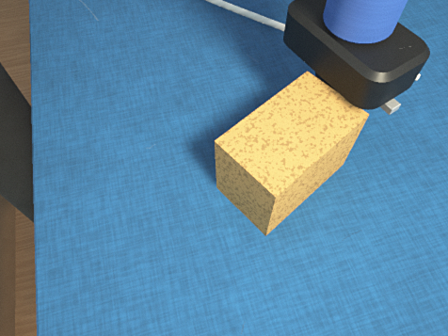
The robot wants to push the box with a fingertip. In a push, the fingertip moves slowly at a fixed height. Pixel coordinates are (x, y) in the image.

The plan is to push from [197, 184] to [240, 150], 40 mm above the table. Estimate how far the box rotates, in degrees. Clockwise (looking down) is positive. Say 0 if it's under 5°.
11
